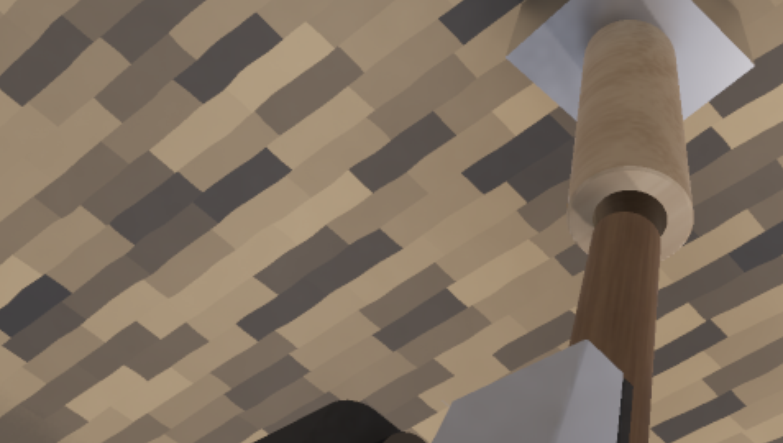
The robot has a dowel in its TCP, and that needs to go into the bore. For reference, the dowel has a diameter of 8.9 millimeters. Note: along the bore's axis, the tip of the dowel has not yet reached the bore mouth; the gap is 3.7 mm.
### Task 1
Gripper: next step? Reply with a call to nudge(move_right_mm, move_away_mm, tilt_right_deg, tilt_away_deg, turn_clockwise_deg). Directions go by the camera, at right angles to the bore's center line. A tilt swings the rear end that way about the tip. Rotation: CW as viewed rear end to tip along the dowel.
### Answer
nudge(0.5, -0.5, 4, 7, 0)
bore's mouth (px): (630, 220)
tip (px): (626, 241)
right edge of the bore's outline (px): (667, 220)
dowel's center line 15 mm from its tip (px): (615, 318)
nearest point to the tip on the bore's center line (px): (630, 238)
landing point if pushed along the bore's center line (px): (626, 223)
